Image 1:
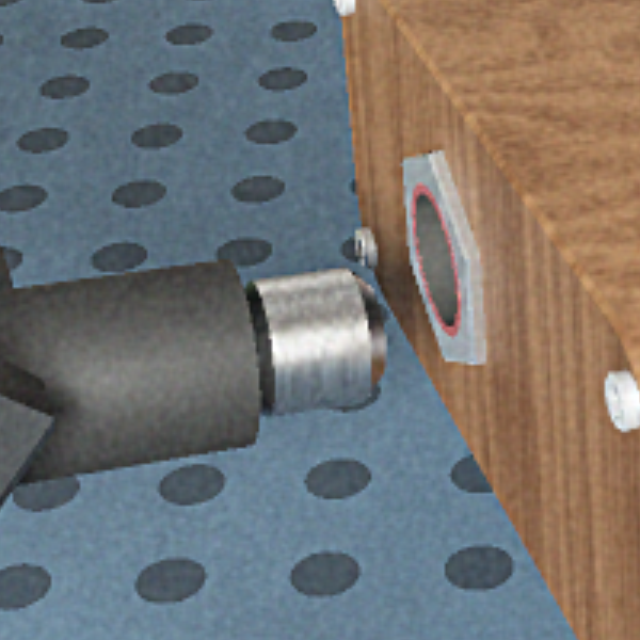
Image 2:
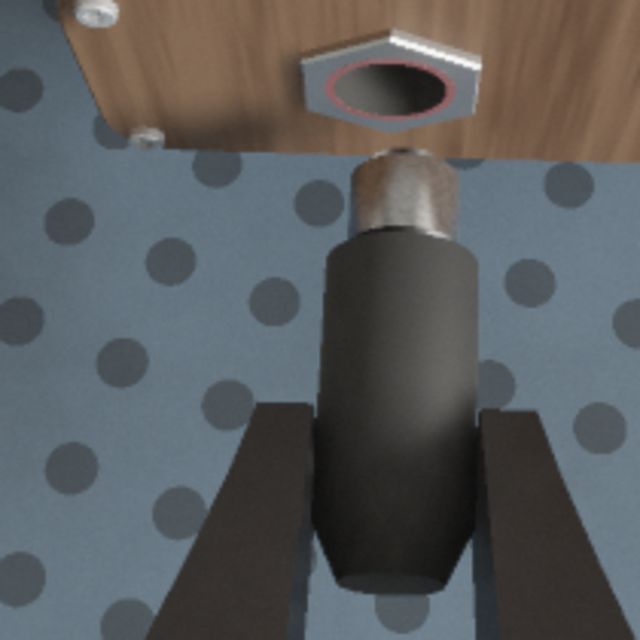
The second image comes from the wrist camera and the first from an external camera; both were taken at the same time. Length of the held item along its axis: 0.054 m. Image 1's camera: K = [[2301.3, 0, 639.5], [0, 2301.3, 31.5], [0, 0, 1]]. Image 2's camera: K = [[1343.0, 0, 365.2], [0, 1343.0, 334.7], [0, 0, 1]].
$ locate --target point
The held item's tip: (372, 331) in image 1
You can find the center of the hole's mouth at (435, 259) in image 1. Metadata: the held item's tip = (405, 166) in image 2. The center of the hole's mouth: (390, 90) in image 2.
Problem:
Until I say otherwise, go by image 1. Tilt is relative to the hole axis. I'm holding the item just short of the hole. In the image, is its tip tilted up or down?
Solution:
Down

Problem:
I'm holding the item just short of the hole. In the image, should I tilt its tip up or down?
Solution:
Up

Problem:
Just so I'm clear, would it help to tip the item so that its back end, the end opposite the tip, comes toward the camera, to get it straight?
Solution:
No

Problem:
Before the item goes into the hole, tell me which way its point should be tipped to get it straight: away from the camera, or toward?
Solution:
Toward

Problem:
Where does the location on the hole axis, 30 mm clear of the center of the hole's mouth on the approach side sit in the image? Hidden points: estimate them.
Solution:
(148, 326)

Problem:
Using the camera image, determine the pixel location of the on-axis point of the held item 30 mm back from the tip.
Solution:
(77, 377)

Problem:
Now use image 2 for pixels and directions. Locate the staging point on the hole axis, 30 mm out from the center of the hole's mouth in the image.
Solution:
(382, 318)

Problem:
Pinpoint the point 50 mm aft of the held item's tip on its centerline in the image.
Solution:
(391, 553)

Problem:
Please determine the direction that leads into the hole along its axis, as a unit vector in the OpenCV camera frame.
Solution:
[0.04, -0.96, 0.29]

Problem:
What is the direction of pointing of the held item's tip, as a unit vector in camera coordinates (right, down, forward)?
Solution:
[0.04, -0.92, 0.38]

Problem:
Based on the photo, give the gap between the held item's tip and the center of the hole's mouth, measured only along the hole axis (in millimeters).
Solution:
7.9 mm

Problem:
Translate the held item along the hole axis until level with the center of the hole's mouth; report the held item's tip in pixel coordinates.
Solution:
(407, 110)

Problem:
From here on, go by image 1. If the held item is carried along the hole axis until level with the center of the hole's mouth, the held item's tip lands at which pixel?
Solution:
(445, 314)

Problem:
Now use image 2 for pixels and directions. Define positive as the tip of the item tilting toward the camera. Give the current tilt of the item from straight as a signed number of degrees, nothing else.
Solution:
-5
